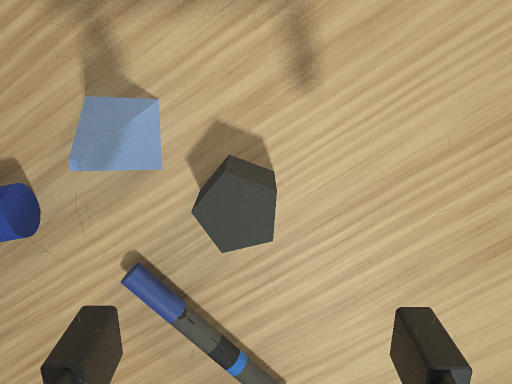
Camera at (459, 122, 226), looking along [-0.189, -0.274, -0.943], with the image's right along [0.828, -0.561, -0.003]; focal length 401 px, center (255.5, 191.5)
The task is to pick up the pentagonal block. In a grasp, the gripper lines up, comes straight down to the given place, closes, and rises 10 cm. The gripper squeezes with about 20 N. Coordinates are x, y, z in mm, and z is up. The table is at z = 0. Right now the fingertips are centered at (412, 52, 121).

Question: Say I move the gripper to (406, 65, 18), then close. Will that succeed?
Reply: Yes

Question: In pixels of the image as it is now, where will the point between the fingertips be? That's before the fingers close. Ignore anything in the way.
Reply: (235, 197)
